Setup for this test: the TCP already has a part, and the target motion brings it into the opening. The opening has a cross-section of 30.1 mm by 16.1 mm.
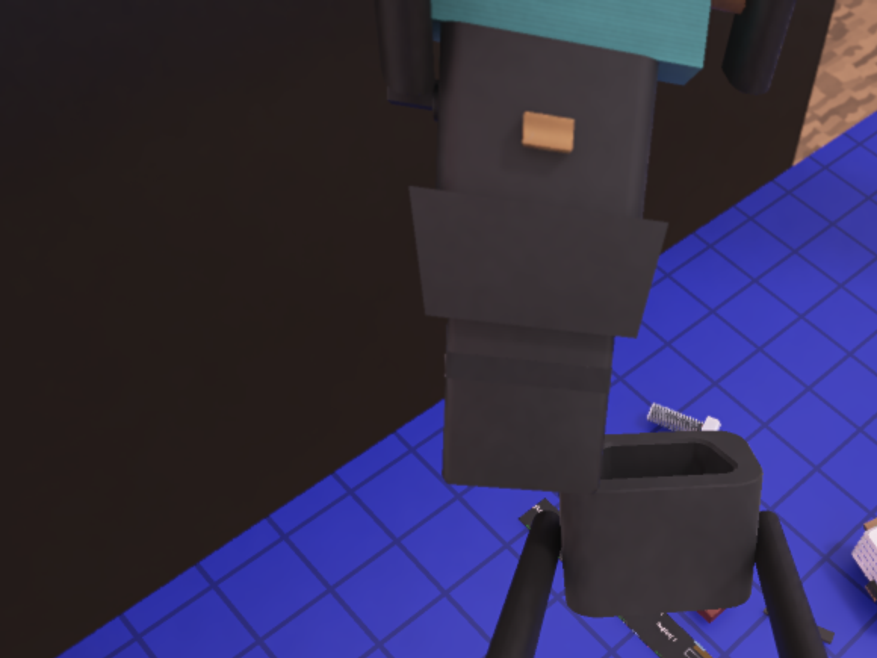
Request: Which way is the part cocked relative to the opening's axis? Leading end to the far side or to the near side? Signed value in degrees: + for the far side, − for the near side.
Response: -12
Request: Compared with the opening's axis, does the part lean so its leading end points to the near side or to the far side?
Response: near side
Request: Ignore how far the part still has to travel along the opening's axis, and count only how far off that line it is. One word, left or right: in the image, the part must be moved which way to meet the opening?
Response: right
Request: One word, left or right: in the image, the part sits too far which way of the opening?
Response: left
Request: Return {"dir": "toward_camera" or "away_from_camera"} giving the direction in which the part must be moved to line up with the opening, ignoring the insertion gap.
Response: {"dir": "away_from_camera"}
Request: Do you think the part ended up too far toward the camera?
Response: Yes
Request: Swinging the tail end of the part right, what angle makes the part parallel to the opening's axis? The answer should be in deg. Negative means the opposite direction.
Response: -7
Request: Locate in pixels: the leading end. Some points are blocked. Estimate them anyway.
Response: [521, 480]
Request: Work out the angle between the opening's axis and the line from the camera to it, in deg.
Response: 64 degrees
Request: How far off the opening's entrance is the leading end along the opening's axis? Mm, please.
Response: 7.3 mm
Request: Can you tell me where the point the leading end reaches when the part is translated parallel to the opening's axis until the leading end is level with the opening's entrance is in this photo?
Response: [524, 516]
